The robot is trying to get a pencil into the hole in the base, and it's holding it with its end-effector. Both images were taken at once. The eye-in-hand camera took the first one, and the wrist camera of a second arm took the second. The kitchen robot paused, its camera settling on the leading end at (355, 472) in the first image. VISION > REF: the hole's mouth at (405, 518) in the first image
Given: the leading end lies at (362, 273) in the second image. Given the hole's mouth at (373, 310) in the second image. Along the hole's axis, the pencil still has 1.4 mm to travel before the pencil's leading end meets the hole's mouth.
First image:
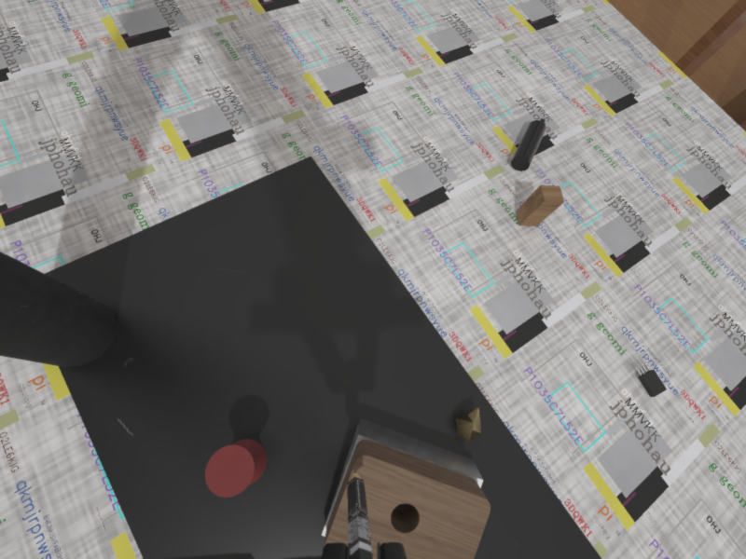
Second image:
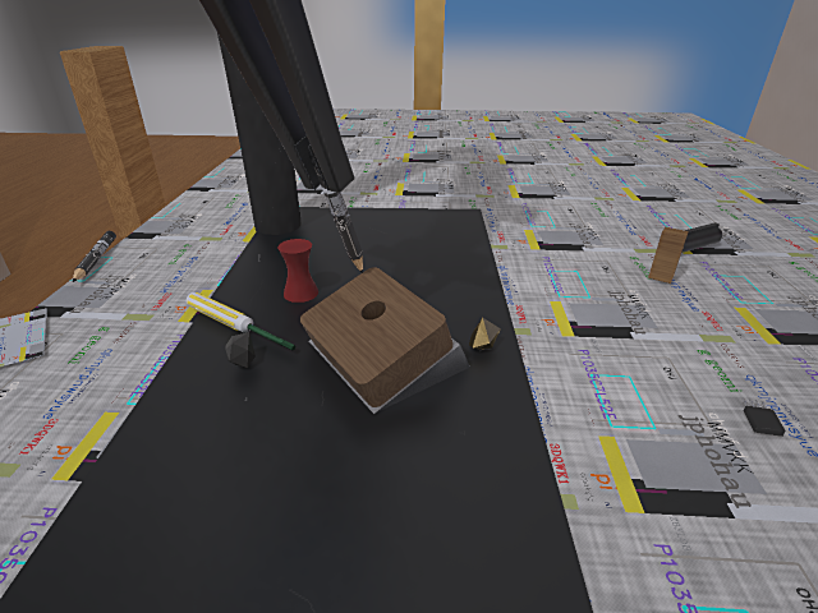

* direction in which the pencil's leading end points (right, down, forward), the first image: [-0.08, 0.05, 1.00]
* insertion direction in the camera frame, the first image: [-0.02, 0.03, 1.00]
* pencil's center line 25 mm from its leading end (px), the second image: (352, 246)
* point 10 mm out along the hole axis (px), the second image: (368, 299)
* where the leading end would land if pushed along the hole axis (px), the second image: (363, 274)
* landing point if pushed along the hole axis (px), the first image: (355, 471)

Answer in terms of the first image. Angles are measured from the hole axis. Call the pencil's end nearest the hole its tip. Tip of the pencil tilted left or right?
Left

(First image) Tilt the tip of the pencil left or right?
Right

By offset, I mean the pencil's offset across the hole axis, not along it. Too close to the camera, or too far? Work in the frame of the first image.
Too close.

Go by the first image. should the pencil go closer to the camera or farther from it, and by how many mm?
farther from the camera, 30.7 mm
